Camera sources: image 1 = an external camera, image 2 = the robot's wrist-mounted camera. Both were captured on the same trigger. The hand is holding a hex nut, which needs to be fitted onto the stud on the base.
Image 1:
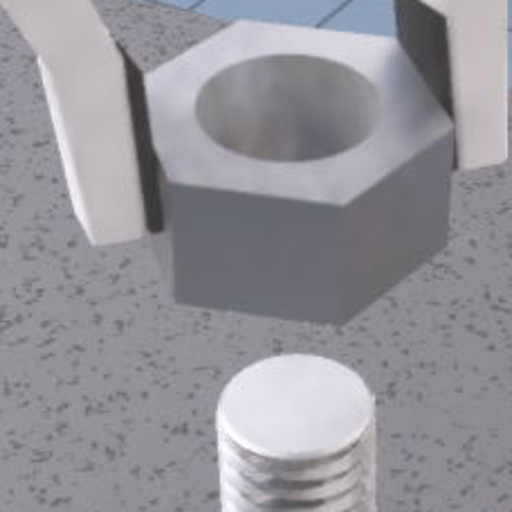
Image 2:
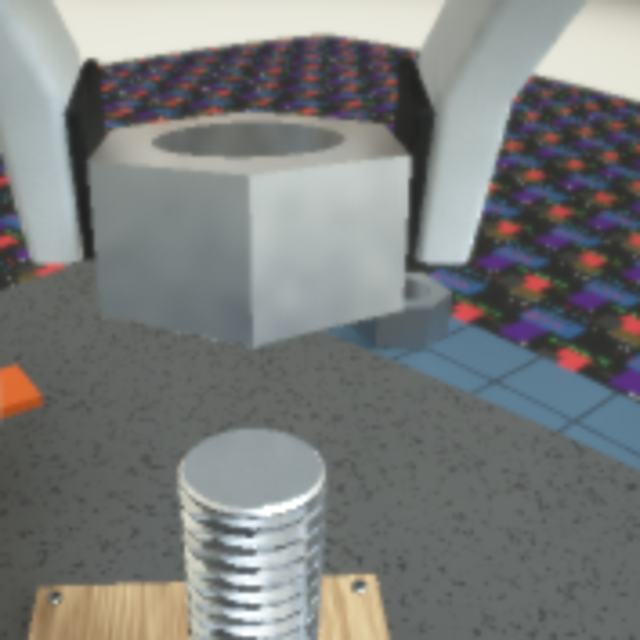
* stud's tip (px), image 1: [295, 402]
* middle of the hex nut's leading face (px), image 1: [288, 226]
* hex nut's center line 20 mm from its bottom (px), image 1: [288, 108]
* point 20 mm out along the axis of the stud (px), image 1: [292, 293]
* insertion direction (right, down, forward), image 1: [0.02, 0.84, 0.54]
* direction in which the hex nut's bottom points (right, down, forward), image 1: [-0.01, 0.81, 0.58]
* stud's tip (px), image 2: [252, 466]
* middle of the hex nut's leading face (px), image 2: [251, 283]
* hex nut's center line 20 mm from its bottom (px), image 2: [248, 140]
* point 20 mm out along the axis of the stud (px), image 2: [251, 351]
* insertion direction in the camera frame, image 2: [0.01, 0.80, 0.60]
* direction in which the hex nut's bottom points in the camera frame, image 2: [0.02, 0.83, 0.56]
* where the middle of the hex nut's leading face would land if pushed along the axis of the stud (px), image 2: [252, 469]
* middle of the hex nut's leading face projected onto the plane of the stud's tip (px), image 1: [293, 398]

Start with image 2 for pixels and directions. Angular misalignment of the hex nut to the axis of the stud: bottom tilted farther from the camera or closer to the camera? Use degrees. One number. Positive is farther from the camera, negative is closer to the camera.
-3

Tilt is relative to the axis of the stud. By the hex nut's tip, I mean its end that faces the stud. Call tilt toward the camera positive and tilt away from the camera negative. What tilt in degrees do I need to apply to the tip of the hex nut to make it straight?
-3°

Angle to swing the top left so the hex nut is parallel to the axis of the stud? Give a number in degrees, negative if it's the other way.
0

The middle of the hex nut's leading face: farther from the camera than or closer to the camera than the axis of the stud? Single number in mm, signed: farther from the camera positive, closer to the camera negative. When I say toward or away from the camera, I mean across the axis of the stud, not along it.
-0.9

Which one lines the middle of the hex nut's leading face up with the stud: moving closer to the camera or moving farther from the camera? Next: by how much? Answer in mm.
farther, 0.9 mm

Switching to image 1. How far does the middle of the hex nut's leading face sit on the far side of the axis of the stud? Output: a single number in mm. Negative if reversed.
+0.8

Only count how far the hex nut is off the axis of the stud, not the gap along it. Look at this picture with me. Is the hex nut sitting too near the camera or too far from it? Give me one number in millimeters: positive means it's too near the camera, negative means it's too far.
-0.8 mm

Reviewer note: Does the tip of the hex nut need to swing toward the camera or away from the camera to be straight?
The tip needs to swing 3° toward the camera.
